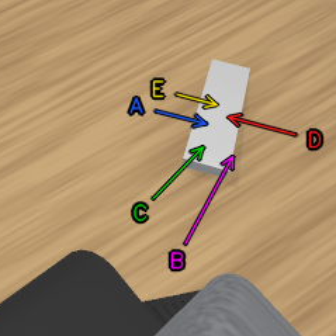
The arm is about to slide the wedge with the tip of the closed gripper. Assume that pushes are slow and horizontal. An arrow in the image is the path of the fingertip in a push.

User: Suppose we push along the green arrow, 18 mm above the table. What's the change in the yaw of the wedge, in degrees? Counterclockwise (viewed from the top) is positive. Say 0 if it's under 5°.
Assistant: 0
